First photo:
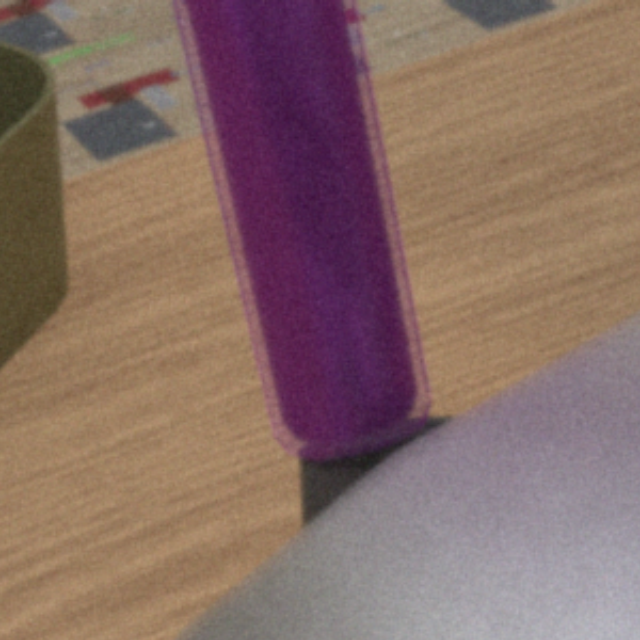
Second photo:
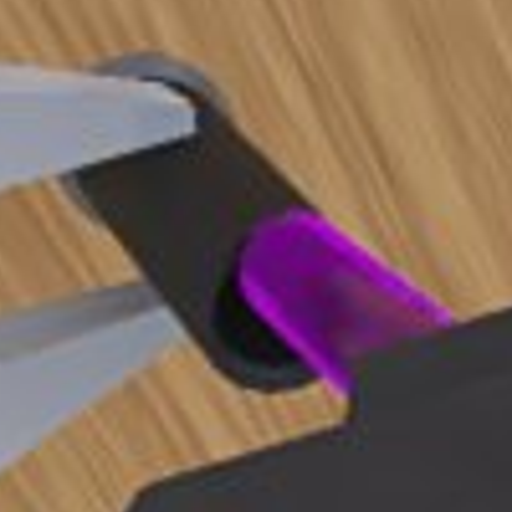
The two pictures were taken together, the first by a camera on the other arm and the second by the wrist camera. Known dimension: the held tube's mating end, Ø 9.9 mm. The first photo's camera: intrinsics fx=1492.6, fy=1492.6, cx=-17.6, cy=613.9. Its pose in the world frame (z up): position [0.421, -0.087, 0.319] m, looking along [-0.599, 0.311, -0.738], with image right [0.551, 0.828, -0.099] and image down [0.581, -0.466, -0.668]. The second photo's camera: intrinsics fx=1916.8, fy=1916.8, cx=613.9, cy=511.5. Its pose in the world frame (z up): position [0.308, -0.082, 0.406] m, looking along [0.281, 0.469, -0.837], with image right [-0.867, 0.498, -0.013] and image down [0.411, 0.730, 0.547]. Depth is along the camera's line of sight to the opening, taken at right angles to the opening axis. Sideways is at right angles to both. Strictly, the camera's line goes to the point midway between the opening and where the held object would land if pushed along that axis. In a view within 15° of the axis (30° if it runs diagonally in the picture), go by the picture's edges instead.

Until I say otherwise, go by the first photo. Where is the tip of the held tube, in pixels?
(354, 431)
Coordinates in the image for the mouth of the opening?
(432, 444)
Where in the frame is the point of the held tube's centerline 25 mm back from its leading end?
(268, 24)
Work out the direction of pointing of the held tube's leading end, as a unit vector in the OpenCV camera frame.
[0.29, 0.88, 0.37]
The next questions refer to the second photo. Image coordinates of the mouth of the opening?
(286, 310)
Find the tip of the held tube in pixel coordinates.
(293, 266)
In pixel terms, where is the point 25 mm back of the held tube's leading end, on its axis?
(381, 343)
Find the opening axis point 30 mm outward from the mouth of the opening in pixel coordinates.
(422, 468)
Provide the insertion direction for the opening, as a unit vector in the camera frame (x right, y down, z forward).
[-0.48, -0.49, 0.73]
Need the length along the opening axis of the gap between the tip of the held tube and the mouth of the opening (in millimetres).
1 mm
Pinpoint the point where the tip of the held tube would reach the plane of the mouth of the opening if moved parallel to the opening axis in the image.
(288, 260)
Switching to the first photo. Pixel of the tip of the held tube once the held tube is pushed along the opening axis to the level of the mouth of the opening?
(355, 450)
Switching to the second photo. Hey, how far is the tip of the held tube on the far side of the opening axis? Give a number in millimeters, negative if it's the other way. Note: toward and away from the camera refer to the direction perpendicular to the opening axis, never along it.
-4
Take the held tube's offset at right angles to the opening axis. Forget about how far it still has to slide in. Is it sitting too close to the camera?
Yes
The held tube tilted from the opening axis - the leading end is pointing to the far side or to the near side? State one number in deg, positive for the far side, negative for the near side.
11
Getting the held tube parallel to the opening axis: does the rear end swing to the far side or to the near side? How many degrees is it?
Far side, 11°
